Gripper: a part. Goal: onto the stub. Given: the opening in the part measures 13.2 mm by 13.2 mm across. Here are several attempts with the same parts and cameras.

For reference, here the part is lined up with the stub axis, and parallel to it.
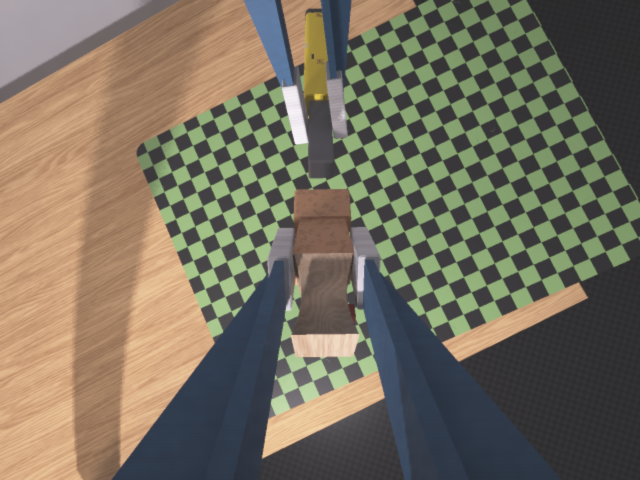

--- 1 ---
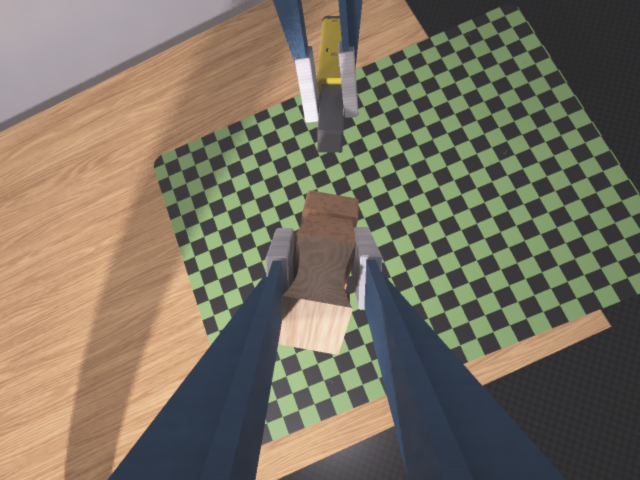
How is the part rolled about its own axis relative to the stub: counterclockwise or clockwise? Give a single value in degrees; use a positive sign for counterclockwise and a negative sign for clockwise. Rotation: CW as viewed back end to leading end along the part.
-7
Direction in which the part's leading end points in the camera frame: [0.12, -0.64, 0.76]
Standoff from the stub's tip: 31.0 mm

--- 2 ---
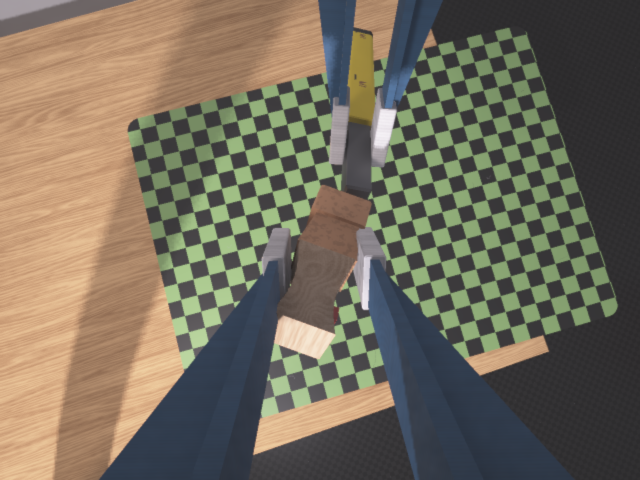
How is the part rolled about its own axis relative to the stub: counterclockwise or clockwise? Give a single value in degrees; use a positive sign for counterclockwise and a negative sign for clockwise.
-1
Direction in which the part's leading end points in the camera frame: [0.28, -0.75, 0.60]
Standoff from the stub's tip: 8.4 mm

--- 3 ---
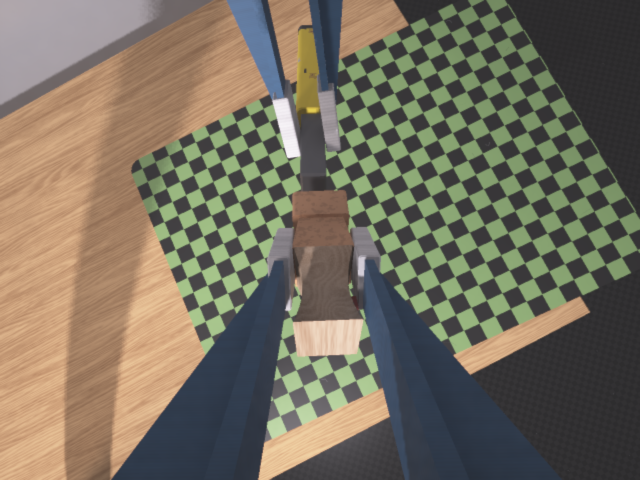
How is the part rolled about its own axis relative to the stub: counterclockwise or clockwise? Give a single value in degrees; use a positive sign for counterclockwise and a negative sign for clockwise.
0
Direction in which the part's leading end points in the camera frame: [-0.04, -0.75, 0.65]
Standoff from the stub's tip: 13.3 mm
